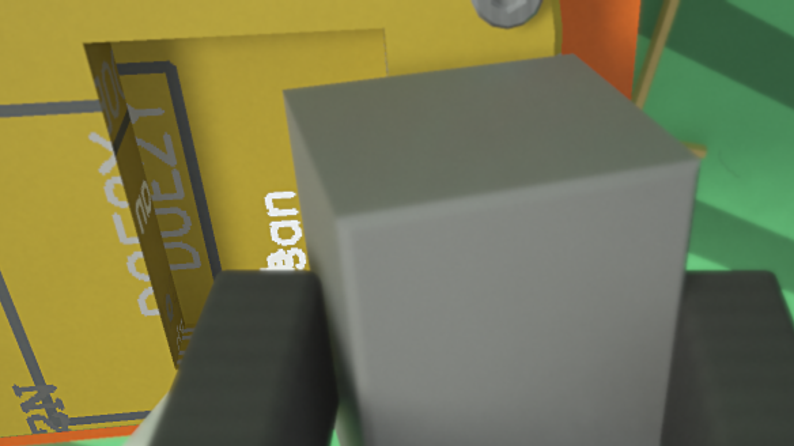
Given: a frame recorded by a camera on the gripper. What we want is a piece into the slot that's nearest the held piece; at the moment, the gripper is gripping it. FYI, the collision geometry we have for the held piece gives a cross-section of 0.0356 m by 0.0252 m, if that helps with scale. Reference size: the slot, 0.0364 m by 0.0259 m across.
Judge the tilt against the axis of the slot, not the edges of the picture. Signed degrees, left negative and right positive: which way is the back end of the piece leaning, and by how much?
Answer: +11°

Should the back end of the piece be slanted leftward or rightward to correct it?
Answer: It should be slanted leftward.

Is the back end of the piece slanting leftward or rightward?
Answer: It slants rightward.

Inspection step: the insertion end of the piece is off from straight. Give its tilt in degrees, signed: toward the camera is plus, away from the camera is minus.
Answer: -2°

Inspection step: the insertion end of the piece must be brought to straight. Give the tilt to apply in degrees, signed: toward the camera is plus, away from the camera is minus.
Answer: 2°

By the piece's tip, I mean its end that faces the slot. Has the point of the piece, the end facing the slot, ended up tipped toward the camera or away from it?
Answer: Away from it

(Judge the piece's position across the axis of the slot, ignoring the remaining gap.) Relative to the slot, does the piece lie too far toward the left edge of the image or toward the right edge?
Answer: It lies too far toward the right edge.

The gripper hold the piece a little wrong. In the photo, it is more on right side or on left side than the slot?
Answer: Right side

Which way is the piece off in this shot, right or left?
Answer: It's off to the right.
